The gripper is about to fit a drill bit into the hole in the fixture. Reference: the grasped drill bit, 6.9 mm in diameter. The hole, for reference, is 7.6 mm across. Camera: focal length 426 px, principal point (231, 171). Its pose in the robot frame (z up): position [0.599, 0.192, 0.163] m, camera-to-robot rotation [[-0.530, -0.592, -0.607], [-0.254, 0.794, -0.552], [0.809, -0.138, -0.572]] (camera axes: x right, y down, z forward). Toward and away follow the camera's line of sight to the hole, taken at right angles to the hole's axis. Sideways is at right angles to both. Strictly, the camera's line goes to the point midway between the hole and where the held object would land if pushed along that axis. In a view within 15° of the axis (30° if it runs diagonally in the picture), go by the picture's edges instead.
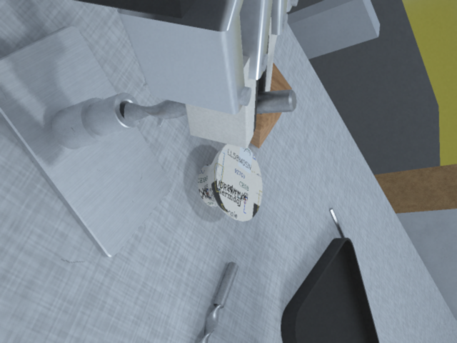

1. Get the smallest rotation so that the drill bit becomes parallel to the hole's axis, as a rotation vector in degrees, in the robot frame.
[0, 14, 0]

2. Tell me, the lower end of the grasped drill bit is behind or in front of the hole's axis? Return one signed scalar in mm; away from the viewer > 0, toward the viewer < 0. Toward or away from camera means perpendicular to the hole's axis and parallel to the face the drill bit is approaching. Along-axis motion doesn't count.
-4

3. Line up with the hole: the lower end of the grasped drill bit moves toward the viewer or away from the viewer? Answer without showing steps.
away

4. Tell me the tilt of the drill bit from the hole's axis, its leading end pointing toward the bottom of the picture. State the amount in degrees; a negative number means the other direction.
-11

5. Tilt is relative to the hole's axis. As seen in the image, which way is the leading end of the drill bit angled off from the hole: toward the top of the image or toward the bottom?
top

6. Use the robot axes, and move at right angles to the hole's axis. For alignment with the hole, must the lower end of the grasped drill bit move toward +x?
no

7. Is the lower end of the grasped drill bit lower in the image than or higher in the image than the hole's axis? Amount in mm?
lower, 1 mm

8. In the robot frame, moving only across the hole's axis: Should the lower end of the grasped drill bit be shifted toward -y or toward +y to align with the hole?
-y

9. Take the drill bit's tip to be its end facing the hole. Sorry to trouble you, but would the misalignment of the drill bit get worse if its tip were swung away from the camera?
No

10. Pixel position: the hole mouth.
(128, 110)

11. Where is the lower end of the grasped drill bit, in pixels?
(126, 112)

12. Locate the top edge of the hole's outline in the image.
(124, 100)

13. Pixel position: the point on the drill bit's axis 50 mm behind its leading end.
(251, 103)

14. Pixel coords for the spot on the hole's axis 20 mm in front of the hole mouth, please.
(165, 97)

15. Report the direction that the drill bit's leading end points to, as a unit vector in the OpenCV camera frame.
[-0.91, 0.00, 0.41]

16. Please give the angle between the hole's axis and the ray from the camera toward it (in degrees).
44 degrees

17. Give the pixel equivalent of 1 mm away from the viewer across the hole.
1.9

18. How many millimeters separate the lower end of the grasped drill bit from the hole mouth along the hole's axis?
3 mm

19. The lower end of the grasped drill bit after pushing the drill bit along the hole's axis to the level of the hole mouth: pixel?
(122, 113)

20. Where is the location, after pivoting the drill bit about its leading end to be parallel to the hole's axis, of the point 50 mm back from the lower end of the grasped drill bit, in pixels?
(235, 76)

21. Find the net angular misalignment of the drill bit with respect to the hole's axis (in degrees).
14 degrees
